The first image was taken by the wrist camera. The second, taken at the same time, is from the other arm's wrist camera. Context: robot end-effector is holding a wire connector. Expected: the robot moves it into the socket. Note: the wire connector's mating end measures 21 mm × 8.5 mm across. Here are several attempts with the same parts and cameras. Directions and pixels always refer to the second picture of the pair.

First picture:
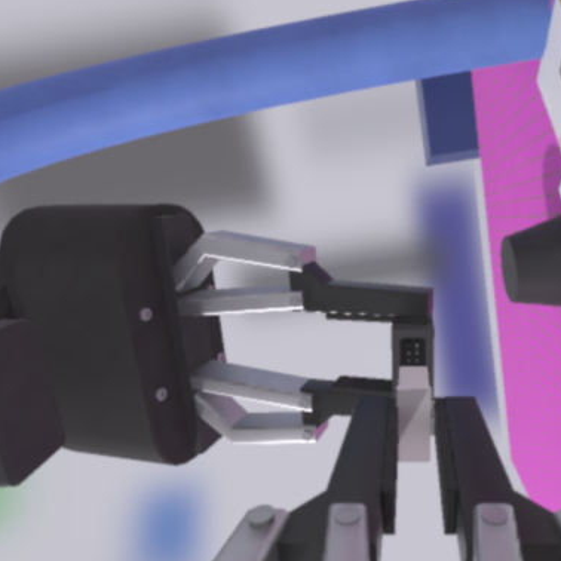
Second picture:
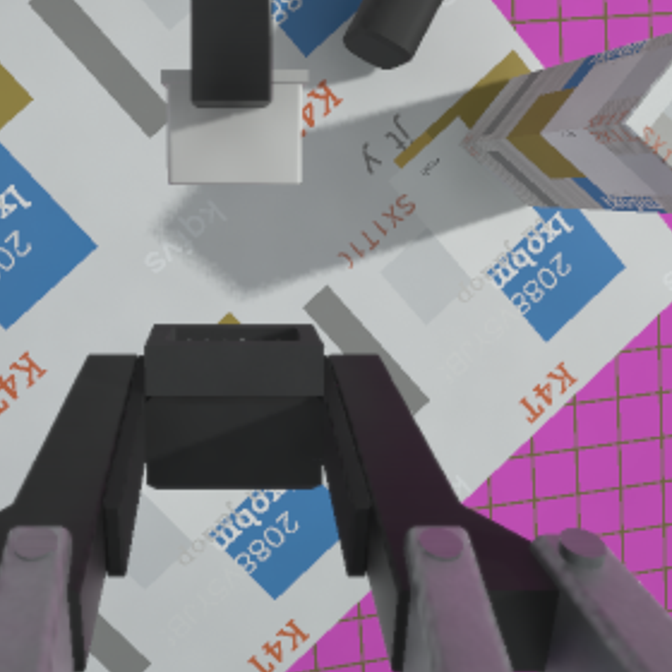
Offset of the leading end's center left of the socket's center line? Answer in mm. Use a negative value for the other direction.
0
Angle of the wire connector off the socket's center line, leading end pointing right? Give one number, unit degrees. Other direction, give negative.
0
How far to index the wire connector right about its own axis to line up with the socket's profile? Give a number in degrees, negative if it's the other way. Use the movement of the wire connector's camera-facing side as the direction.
0
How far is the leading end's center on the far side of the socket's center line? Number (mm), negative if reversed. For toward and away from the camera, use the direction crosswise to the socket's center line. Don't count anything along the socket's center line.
0
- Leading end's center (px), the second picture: (234, 183)
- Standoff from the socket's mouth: 25 mm

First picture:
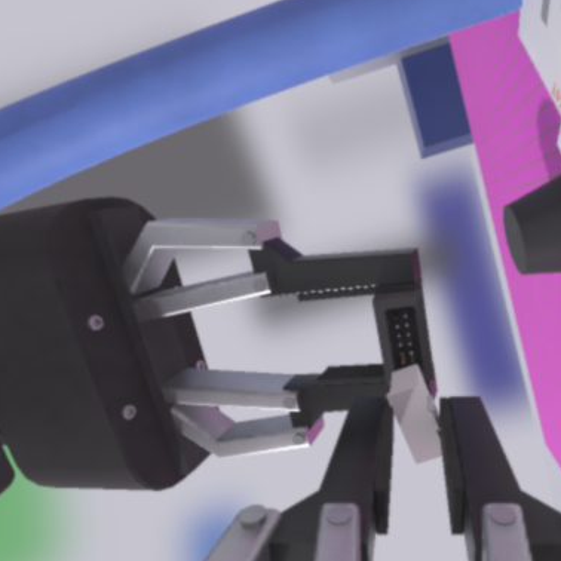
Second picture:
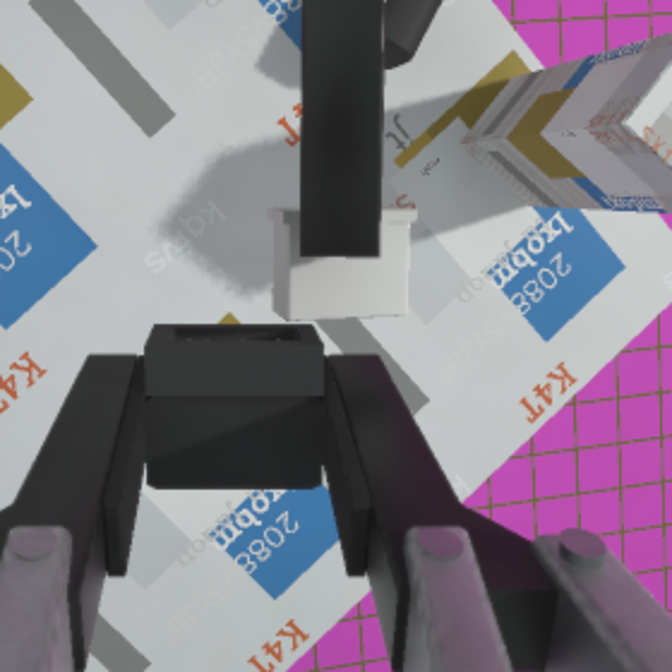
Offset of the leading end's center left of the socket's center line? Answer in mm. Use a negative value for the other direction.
-17
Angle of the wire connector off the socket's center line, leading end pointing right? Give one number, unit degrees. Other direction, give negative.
0
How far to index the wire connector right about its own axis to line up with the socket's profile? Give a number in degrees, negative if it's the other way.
-12
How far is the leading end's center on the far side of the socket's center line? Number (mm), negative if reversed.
3
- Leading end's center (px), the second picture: (339, 313)
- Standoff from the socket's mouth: 3 mm

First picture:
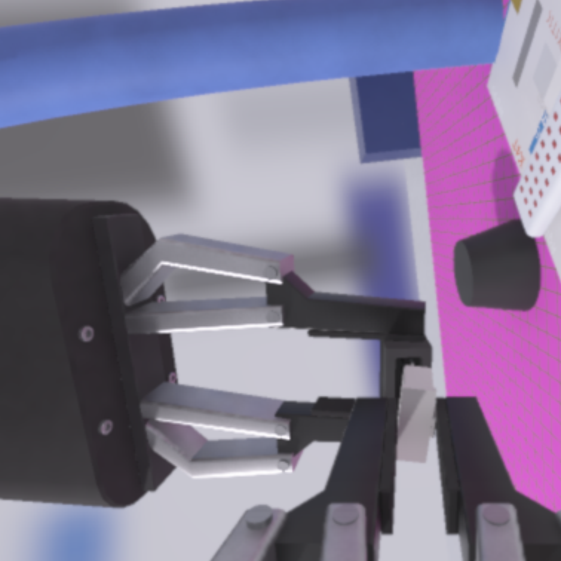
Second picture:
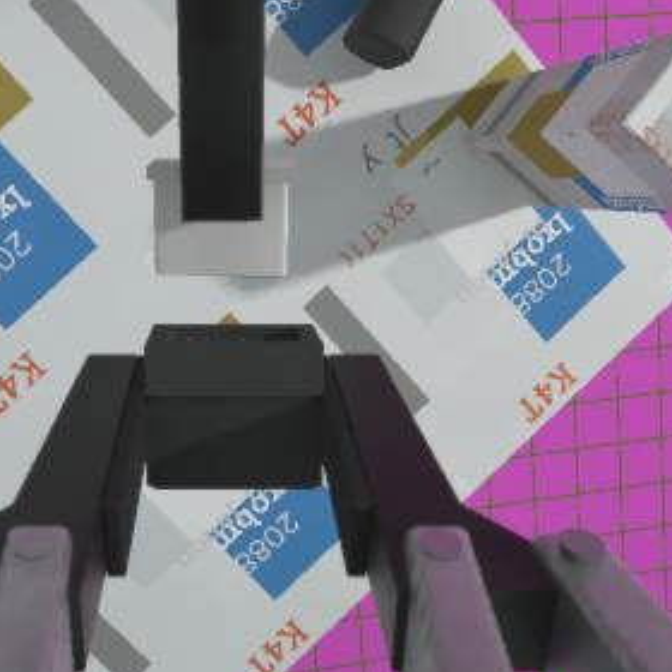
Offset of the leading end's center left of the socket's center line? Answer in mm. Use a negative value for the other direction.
2
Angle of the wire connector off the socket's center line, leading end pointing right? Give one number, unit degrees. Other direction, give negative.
0
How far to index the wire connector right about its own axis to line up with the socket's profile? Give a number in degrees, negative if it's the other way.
5
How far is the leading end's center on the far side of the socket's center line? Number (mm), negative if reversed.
0
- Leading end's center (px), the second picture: (222, 268)
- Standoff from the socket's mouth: 11 mm

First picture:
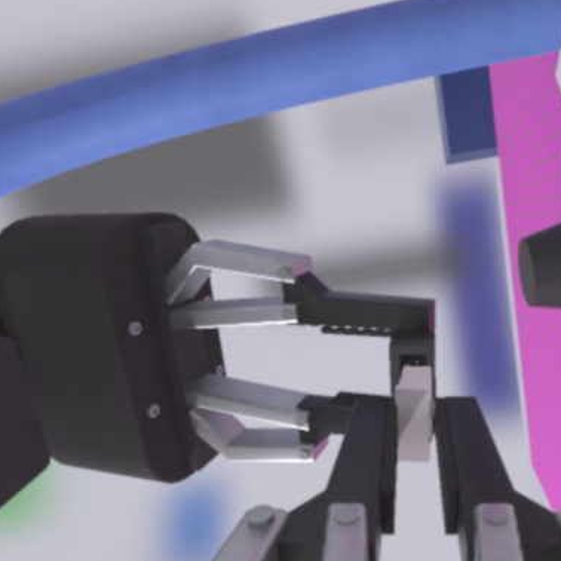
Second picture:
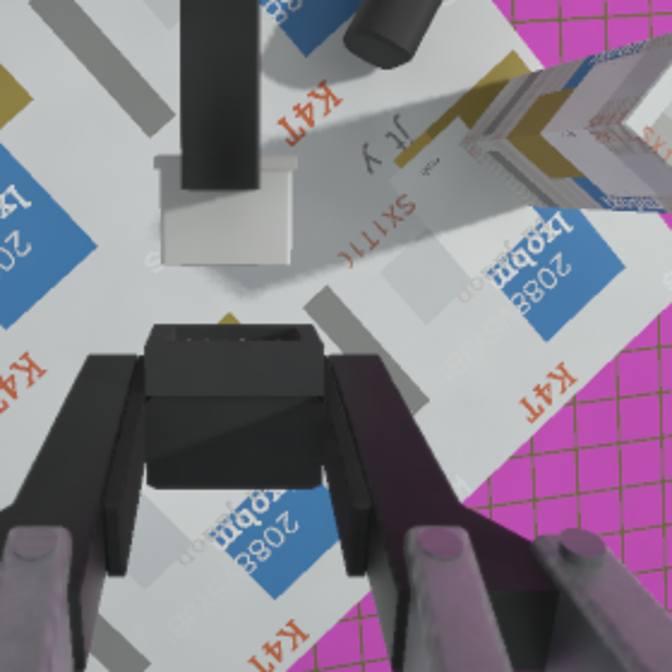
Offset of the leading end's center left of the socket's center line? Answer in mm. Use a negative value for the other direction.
1
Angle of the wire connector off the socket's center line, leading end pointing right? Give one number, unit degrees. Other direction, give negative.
0
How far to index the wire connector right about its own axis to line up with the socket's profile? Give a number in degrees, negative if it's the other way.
1
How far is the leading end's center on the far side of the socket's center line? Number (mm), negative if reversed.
2
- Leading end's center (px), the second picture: (226, 261)
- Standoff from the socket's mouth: 12 mm

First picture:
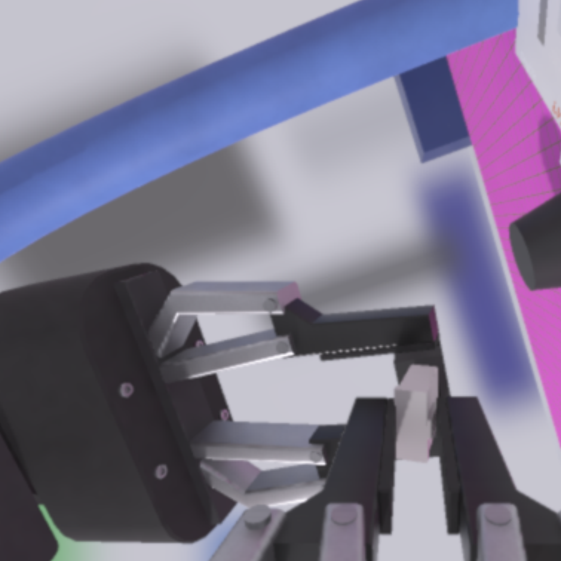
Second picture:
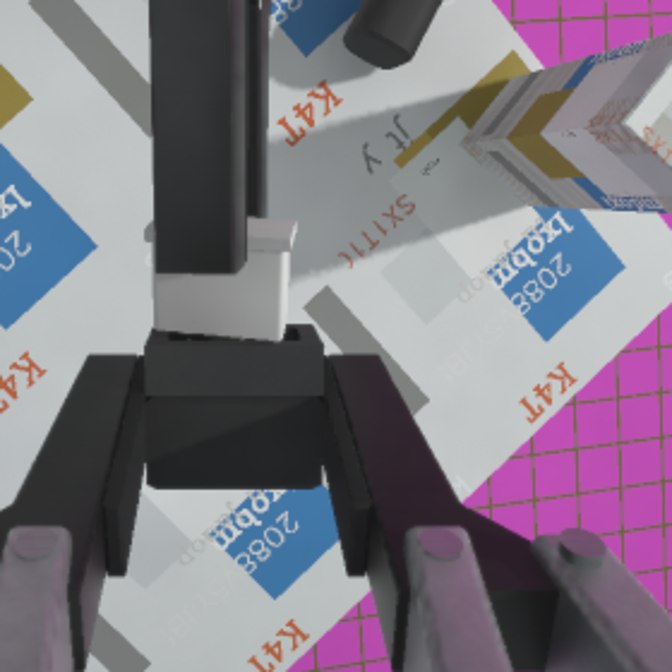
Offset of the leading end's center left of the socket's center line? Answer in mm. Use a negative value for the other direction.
2
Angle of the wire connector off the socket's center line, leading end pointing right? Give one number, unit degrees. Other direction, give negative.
0
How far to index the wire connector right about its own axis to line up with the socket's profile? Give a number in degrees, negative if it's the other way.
11
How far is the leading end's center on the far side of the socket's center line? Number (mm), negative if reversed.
0
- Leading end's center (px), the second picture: (221, 325)
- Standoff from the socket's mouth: 2 mm

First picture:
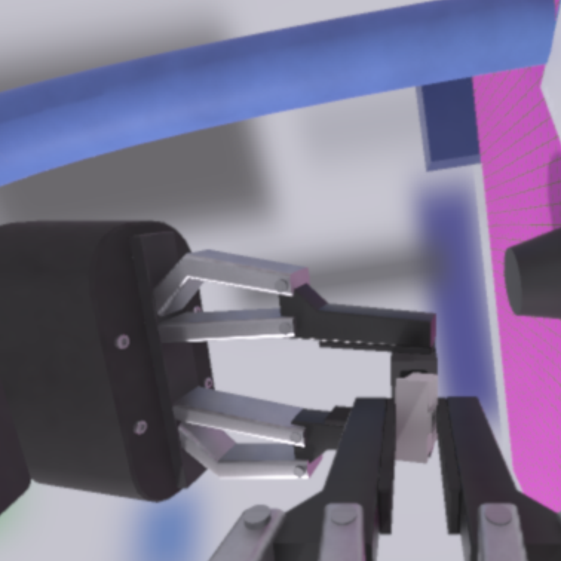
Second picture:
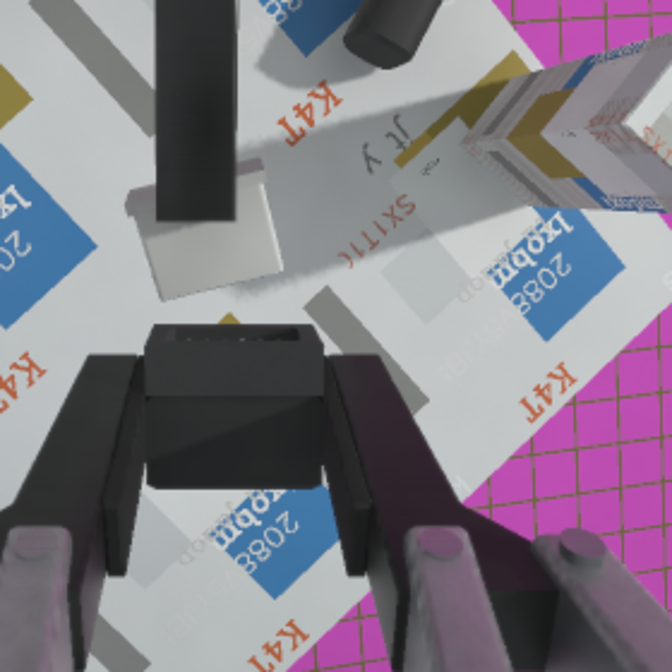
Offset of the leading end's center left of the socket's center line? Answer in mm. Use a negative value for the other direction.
2
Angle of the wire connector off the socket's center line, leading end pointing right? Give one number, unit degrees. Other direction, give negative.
14
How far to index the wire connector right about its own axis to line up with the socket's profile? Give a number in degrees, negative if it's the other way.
0
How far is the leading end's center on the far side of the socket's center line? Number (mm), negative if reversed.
3
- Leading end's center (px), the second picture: (221, 277)
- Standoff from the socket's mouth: 9 mm
